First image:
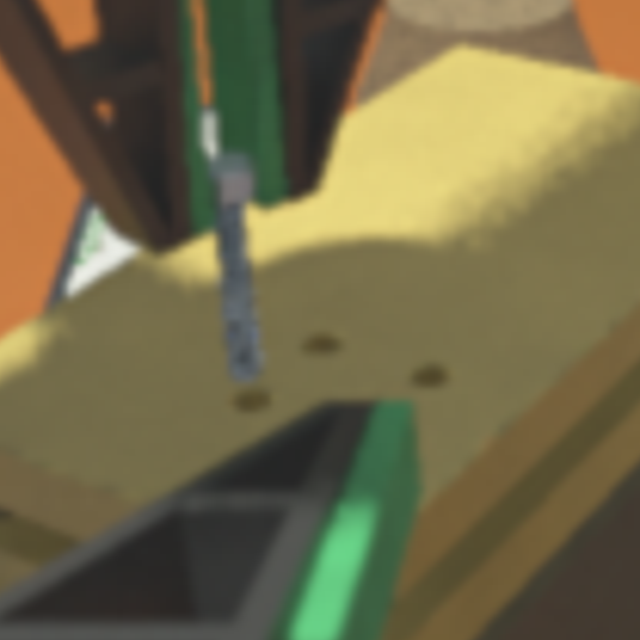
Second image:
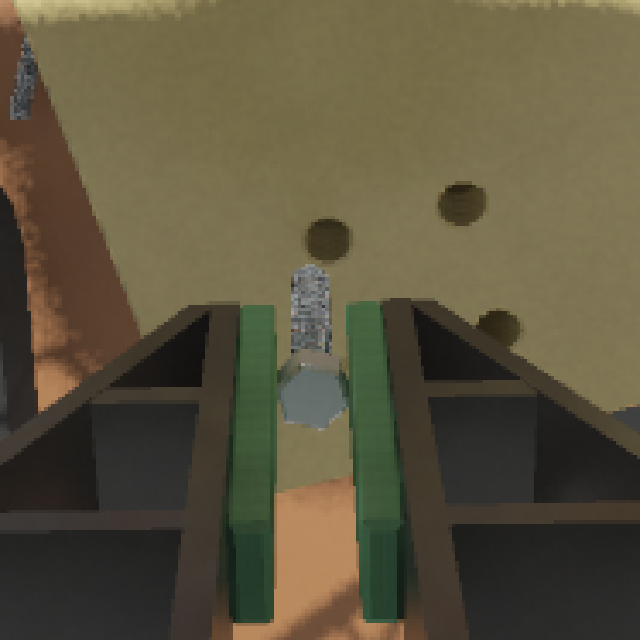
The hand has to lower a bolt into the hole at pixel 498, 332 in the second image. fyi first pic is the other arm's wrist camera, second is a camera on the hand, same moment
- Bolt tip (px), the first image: [245, 374]
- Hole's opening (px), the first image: [430, 374]
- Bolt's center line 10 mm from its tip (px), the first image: [234, 269]
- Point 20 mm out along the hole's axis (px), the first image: [422, 171]
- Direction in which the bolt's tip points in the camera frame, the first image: [0.00, 0.86, 0.50]
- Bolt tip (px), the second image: [310, 281]
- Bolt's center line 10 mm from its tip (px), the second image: [311, 336]
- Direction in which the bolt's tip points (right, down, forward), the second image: [0.03, -0.43, 0.90]
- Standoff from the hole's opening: 4 mm
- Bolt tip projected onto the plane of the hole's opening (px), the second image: [310, 260]
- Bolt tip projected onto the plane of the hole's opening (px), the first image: [249, 411]

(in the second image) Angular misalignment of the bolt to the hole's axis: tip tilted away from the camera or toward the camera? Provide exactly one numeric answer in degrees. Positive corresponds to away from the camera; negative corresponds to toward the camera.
2

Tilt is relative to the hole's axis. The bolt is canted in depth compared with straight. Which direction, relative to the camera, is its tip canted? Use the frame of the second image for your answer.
Away from the camera

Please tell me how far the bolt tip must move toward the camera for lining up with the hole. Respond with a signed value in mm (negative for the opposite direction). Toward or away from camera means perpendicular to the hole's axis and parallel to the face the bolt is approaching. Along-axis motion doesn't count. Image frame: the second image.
-8

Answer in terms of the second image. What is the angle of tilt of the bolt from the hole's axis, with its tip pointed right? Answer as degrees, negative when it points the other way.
-1

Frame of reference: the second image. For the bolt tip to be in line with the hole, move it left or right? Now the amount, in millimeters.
Right, 15 mm

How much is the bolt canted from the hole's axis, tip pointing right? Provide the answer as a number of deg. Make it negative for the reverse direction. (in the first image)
1
